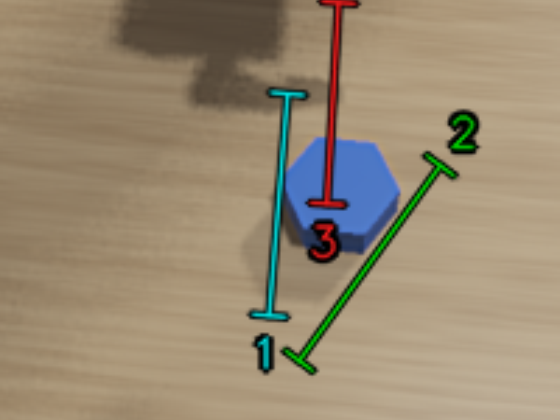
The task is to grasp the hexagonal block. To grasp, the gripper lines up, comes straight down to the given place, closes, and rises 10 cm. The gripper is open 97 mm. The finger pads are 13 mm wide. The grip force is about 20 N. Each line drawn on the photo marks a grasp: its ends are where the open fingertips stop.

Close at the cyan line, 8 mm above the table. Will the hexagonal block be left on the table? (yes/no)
yes
